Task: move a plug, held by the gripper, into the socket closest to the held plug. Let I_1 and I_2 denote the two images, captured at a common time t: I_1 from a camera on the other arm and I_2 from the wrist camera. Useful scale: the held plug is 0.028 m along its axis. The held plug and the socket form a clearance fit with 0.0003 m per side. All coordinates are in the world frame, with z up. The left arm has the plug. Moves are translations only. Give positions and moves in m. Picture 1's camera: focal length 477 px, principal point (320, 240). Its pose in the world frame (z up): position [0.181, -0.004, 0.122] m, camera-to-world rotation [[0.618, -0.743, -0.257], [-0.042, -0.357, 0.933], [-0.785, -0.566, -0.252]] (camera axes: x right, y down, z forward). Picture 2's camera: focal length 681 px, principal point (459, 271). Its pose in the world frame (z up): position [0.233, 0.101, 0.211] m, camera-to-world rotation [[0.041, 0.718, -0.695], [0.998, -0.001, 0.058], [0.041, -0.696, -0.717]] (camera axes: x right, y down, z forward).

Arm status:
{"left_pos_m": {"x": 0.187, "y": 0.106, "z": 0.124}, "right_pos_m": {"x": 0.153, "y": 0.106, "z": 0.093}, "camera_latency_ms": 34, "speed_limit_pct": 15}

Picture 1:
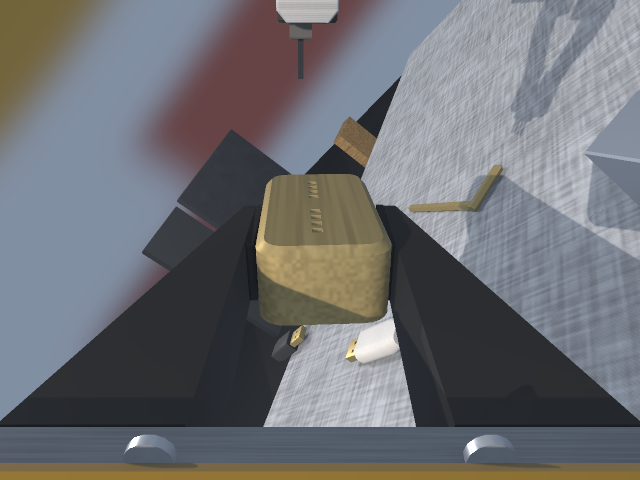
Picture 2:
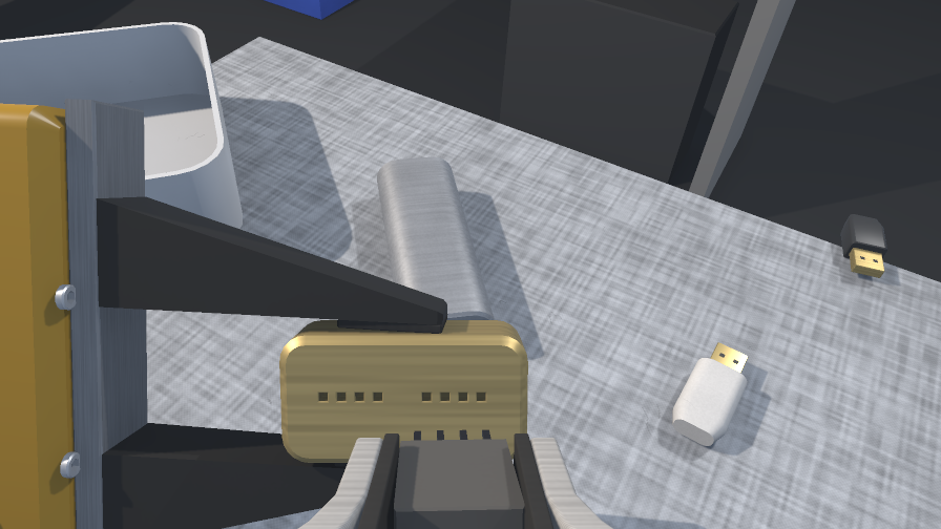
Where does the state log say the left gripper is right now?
{"x": 0.187, "y": 0.106, "z": 0.124}
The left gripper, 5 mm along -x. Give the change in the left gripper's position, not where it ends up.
{"x": -0.005, "y": 0.000, "z": 0.000}
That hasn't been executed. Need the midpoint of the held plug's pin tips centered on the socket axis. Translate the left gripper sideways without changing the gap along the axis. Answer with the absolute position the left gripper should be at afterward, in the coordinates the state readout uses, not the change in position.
{"x": 0.189, "y": 0.106, "z": 0.122}
